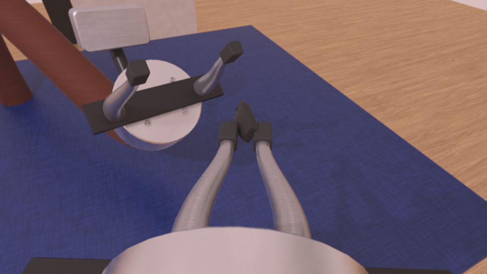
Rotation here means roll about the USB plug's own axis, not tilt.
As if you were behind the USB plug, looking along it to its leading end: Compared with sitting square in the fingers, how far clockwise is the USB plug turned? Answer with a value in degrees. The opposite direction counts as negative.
28.8

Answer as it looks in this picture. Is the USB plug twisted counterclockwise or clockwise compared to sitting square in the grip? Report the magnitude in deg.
clockwise, 28.8 deg

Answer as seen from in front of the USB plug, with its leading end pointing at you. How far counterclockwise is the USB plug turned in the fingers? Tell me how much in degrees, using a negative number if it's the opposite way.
28.8

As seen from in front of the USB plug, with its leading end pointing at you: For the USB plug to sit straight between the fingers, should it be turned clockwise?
yes

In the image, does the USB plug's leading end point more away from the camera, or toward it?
away
